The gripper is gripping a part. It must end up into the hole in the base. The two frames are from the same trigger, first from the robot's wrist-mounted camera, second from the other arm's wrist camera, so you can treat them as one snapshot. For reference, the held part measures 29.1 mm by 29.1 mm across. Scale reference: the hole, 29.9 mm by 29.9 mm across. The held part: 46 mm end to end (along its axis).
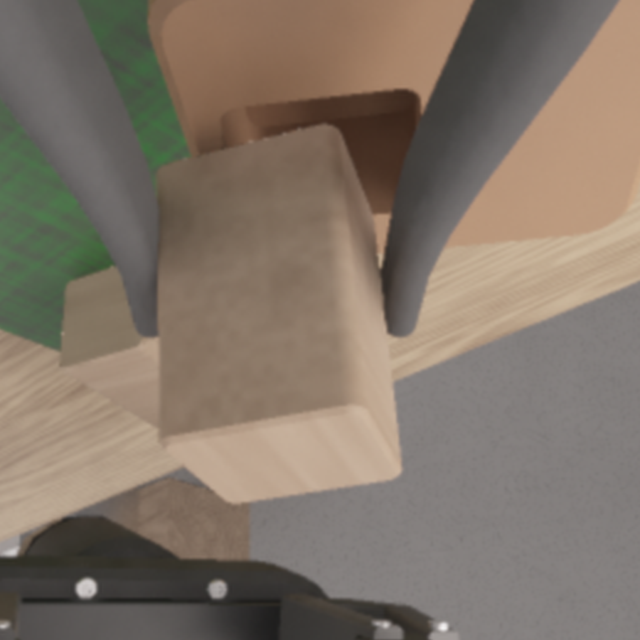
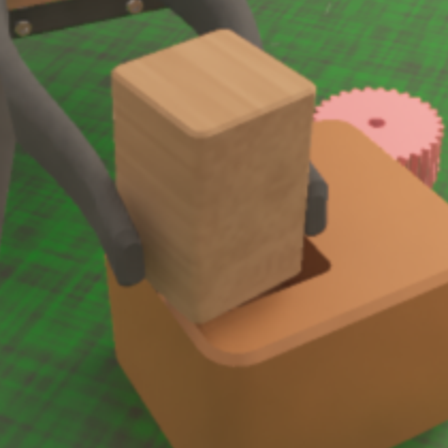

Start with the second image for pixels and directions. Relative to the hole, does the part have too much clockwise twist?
No.

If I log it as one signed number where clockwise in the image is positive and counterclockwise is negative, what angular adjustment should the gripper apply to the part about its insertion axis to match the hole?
9.3°

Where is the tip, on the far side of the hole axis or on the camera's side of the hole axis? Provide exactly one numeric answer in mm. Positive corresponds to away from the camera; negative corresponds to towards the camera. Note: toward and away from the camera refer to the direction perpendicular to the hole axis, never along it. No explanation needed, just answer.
-6.9

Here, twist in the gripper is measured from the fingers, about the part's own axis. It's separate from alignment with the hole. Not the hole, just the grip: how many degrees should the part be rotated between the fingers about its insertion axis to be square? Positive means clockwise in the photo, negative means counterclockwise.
17.6°

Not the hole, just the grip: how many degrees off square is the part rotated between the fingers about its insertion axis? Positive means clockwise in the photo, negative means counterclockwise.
-17.6°

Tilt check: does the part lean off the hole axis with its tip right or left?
Left

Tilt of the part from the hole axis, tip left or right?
Left

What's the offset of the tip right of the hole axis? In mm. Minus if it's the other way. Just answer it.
-7.3

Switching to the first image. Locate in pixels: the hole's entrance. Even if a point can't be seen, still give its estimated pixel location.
(327, 163)

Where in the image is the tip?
(270, 196)

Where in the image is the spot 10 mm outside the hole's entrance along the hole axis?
(329, 216)

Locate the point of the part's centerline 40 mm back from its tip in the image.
(284, 423)

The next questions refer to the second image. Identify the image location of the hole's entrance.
(242, 252)

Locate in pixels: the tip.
(209, 262)

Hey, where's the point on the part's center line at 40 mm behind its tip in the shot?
(212, 105)

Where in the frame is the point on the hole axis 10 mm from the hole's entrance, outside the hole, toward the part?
(242, 216)

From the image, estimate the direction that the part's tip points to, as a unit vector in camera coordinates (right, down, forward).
[-0.03, 0.81, 0.59]

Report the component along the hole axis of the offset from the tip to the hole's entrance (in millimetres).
3.1 mm

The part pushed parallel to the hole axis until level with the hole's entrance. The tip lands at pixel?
(210, 273)

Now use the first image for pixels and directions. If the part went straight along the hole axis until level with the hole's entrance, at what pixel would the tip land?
(270, 180)

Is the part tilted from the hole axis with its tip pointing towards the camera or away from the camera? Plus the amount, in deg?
Towards, 0.6°
